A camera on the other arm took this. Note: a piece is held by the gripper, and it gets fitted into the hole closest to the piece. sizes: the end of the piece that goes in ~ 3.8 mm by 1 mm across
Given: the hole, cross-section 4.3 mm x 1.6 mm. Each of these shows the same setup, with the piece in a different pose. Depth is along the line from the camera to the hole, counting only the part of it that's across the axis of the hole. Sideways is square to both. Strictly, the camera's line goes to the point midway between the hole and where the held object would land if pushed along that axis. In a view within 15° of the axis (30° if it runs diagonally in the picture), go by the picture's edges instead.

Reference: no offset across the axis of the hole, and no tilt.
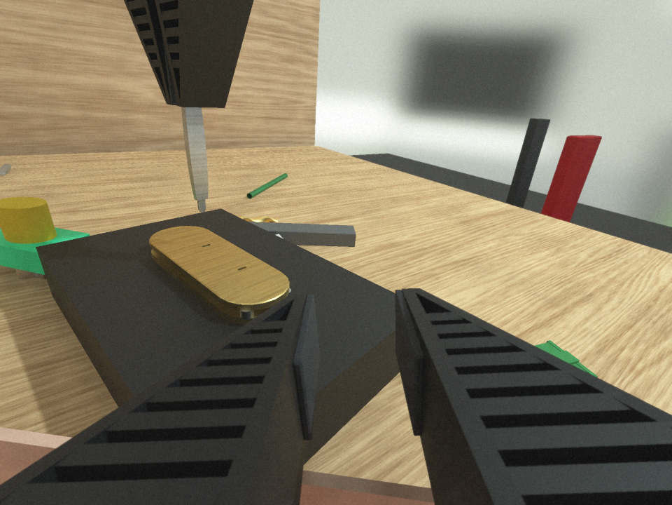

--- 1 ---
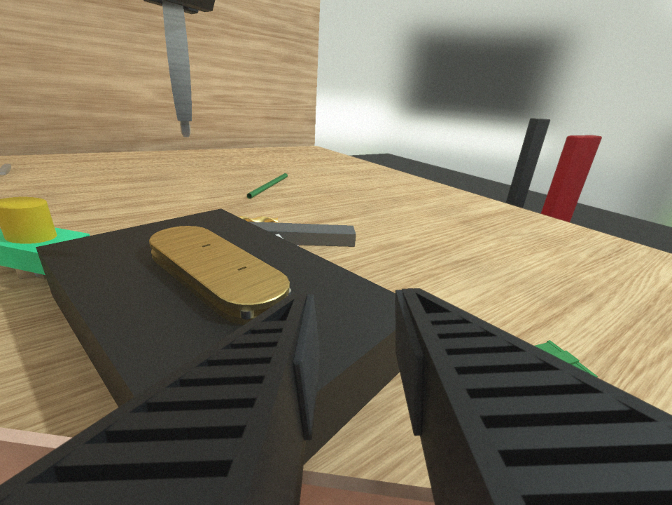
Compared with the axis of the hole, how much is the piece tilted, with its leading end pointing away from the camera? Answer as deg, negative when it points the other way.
0
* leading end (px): (186, 137)
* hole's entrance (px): (206, 245)
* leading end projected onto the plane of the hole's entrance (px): (199, 247)

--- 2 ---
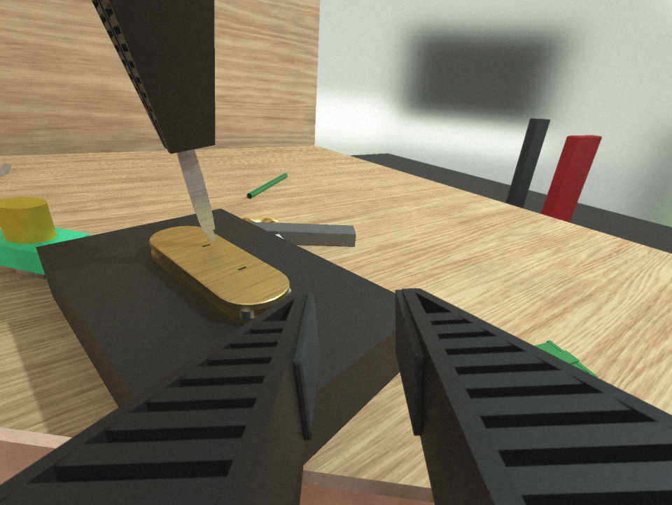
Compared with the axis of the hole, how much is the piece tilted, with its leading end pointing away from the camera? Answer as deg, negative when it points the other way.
4
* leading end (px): (212, 241)
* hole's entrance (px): (206, 245)
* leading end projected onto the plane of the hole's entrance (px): (212, 245)

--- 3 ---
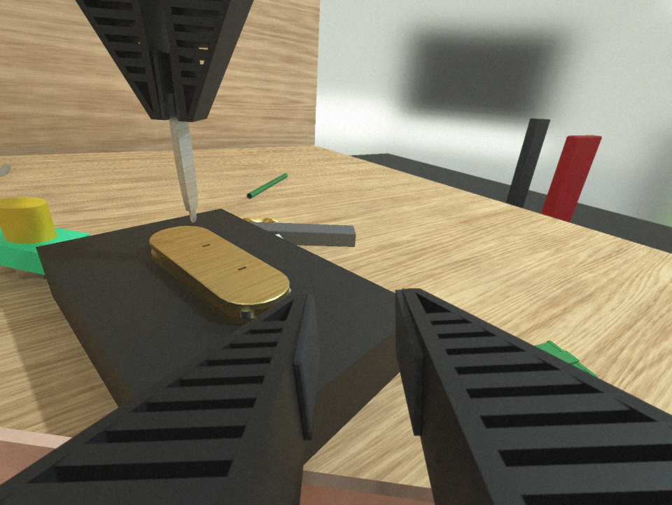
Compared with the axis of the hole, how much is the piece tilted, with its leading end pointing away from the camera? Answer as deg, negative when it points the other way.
3
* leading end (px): (194, 221)
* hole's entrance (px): (206, 245)
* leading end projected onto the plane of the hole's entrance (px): (196, 244)

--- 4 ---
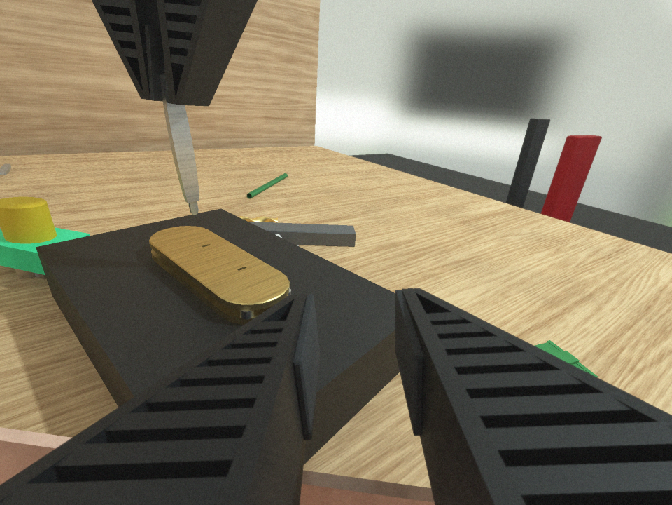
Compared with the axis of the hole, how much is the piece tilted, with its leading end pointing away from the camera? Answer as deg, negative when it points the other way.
2
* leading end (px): (195, 214)
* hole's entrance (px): (206, 245)
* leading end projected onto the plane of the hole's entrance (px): (199, 251)

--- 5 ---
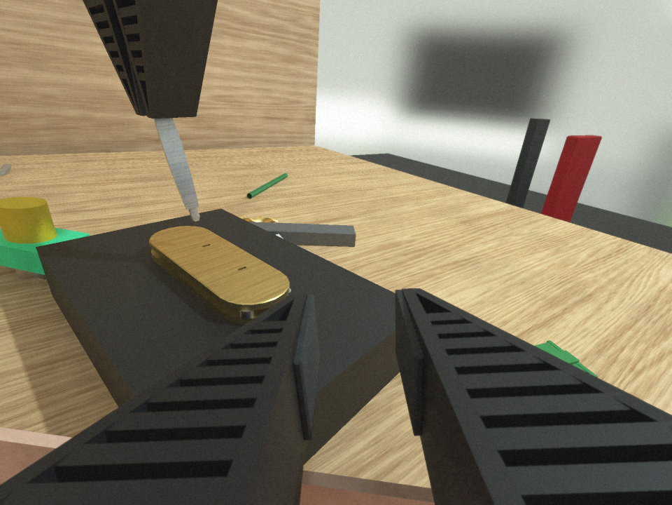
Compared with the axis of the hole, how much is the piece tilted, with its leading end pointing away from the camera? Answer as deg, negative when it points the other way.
-7
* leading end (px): (196, 220)
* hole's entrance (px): (206, 245)
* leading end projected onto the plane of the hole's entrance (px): (199, 247)
